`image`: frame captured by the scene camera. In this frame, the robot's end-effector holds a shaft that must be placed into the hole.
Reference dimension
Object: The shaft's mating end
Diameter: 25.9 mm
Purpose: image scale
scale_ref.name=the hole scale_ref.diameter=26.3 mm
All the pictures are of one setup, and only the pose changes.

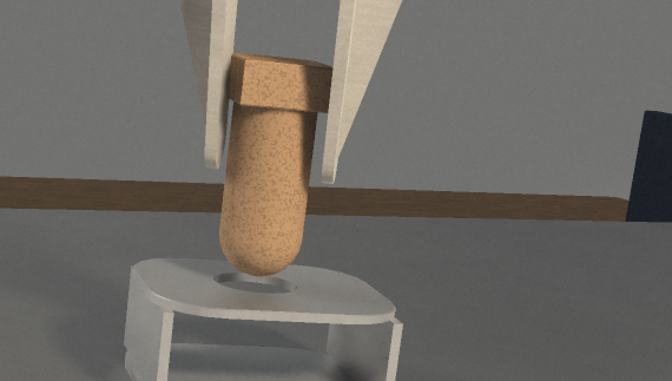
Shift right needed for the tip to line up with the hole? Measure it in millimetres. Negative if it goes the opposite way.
0.0
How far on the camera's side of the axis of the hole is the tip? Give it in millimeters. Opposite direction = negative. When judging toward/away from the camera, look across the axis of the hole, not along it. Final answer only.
0.0
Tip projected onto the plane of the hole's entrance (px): (255, 282)
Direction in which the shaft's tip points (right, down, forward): [-0.12, 0.97, 0.22]

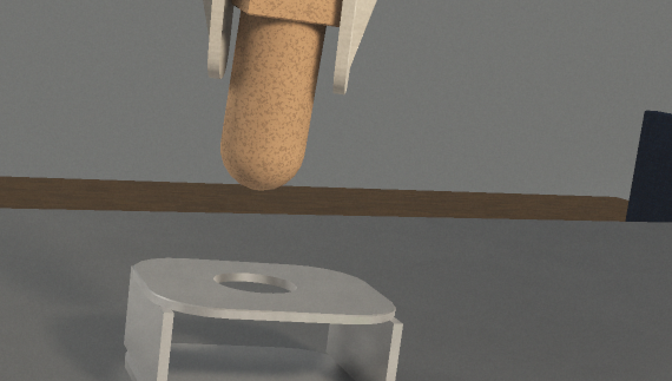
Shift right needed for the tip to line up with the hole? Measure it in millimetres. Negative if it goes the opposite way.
3.1
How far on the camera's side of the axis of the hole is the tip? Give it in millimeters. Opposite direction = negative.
0.4
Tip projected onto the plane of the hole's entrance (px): (245, 281)
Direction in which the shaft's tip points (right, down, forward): [-0.16, 0.94, 0.29]

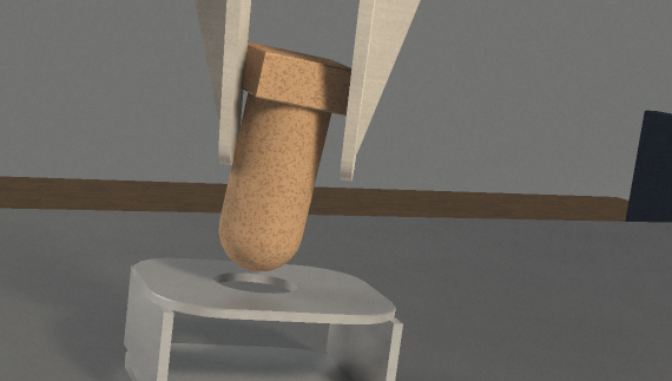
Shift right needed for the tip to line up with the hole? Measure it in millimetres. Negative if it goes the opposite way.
1.6
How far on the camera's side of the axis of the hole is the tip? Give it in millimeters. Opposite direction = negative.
4.8
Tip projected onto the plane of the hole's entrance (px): (249, 285)
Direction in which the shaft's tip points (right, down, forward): [-0.22, 0.95, 0.22]

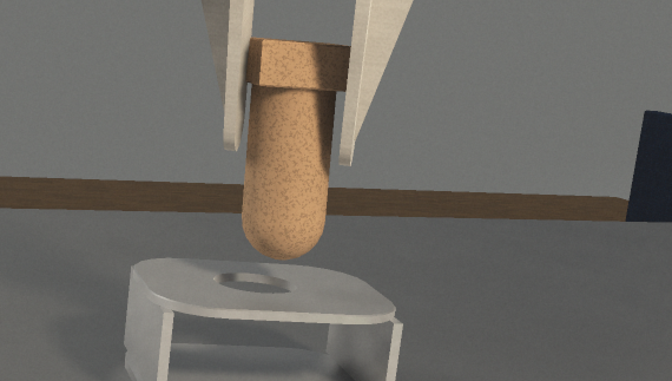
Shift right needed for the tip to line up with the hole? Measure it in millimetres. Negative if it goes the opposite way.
-6.8
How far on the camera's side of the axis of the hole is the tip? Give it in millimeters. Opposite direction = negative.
0.6
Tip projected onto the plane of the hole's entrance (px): (276, 285)
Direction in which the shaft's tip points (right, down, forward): [-0.08, 0.98, 0.19]

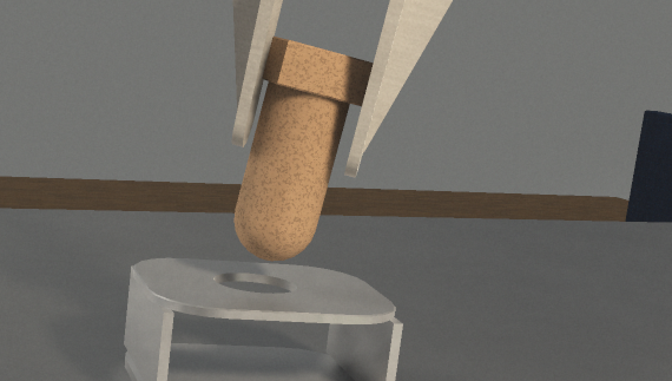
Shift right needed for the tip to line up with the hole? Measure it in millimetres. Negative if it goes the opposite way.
-2.2
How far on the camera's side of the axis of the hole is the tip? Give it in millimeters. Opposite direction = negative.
-0.7
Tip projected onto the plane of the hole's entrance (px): (262, 283)
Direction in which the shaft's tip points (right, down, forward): [-0.26, 0.95, 0.16]

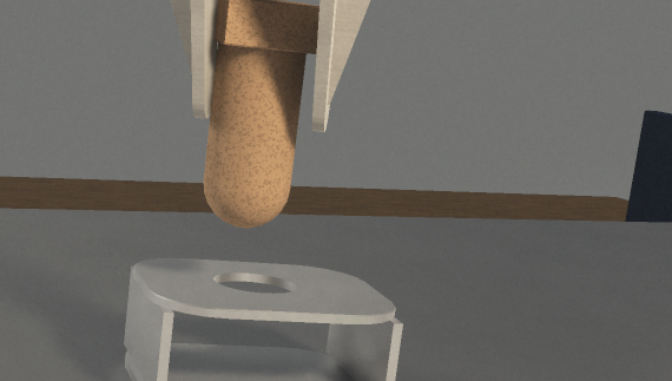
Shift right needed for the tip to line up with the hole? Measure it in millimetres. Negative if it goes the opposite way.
5.9
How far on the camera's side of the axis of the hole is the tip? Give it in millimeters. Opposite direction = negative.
15.2
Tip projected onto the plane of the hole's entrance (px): (234, 291)
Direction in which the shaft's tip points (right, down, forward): [-0.12, 0.97, 0.22]

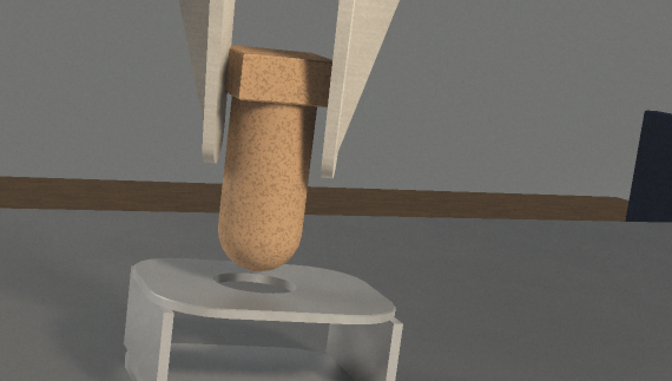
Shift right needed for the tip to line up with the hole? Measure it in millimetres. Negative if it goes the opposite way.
0.4
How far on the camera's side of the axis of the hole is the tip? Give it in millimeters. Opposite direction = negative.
3.3
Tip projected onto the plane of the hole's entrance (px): (253, 285)
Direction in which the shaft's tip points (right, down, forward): [-0.12, 0.97, 0.23]

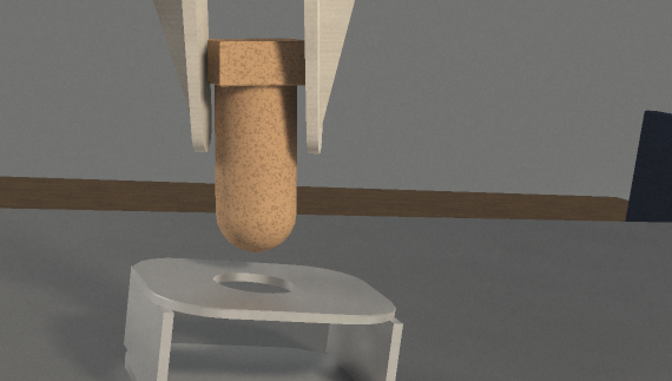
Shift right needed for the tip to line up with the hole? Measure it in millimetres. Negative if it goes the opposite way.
0.9
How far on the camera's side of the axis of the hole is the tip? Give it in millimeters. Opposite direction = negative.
-13.1
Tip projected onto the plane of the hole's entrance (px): (253, 273)
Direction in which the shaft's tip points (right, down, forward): [0.00, 0.98, 0.20]
